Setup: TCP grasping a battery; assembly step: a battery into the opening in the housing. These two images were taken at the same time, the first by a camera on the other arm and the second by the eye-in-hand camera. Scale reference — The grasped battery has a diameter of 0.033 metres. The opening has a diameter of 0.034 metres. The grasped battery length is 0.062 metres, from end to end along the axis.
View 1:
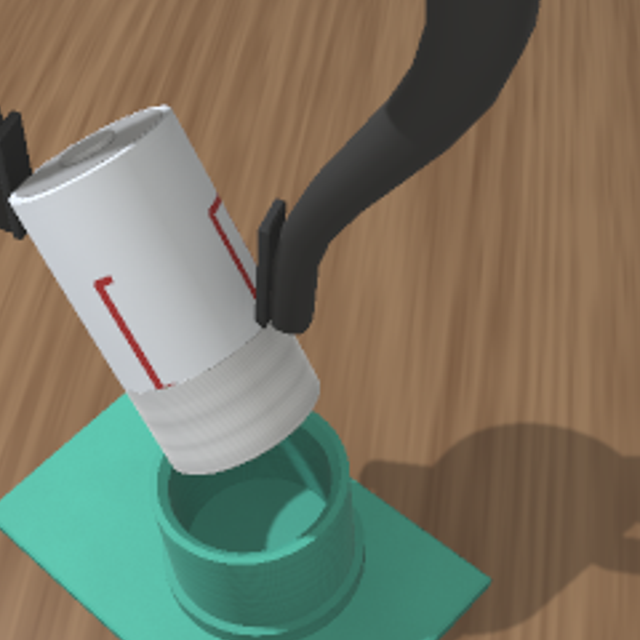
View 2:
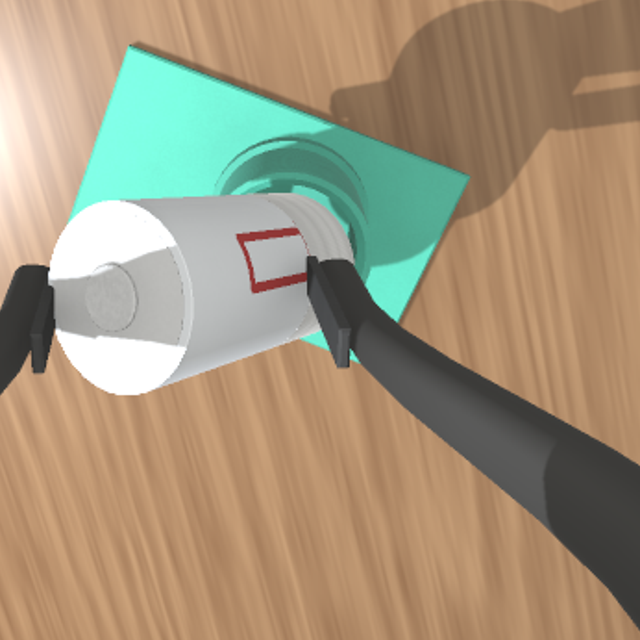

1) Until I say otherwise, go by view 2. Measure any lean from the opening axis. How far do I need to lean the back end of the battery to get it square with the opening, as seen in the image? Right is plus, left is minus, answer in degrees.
28.8°
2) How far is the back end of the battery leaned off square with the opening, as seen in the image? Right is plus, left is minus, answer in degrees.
-28.8°
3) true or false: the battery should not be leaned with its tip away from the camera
true
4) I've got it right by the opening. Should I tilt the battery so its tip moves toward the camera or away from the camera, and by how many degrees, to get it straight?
Tip toward the camera, 13.9°
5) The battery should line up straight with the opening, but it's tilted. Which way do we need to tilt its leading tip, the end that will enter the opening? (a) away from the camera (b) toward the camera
b
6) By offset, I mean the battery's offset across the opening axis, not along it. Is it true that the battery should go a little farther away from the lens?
Yes
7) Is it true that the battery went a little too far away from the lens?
No
